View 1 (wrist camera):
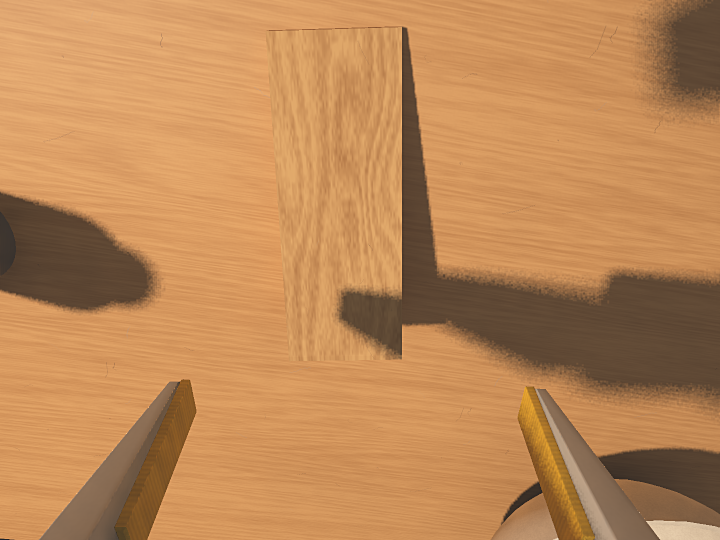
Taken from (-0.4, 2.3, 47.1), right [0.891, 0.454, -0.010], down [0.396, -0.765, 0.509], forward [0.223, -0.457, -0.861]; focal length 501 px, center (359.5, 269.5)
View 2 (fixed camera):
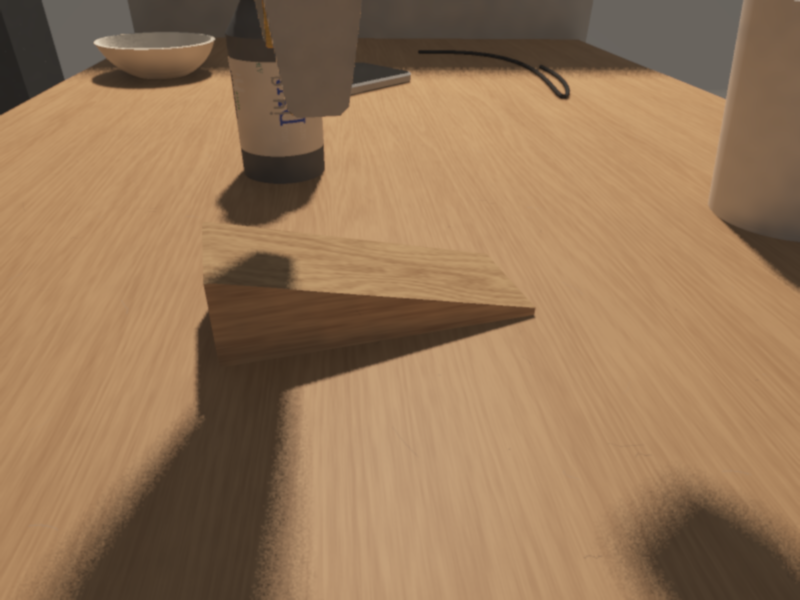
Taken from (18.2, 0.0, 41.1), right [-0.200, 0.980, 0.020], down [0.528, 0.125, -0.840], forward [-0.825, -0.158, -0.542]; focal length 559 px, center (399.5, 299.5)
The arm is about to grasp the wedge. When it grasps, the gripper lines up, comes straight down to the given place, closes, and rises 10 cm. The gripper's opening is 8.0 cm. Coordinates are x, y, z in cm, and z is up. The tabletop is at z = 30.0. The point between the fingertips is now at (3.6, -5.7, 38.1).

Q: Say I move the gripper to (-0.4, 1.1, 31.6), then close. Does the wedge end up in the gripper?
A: No.

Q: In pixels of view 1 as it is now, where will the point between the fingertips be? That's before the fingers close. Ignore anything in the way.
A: (342, 17)

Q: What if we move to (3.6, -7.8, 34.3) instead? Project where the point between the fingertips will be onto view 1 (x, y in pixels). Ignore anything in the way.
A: (330, 356)

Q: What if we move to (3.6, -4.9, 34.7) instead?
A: (371, 297)
